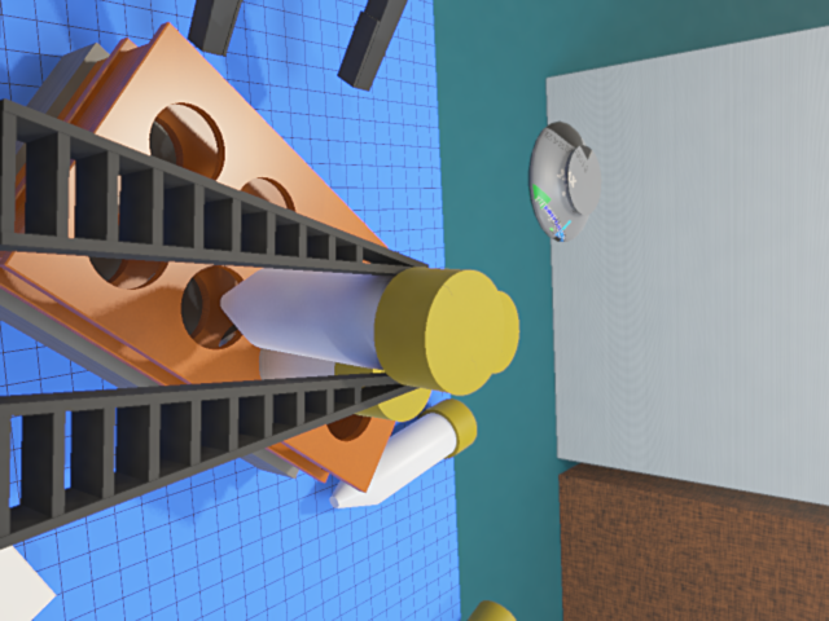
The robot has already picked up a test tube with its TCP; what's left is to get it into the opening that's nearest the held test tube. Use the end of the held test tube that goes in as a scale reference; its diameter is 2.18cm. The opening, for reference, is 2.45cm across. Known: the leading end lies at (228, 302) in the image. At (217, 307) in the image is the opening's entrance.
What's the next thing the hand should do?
Tilt the test tube's back end 3 degrees up in the image and 2 degrees away from the camera, pivoting on its leading end. Move the test tube 1.6 mm down in the image. Then guide it straight in.

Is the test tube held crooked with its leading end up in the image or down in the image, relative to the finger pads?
Up
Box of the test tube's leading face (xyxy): [220, 293, 236, 312]
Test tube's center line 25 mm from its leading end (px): (283, 309)
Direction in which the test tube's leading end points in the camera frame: [-0.73, -0.08, 0.67]
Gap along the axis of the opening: 4.9 mm
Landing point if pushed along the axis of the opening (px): (218, 302)
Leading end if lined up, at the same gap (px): (228, 308)
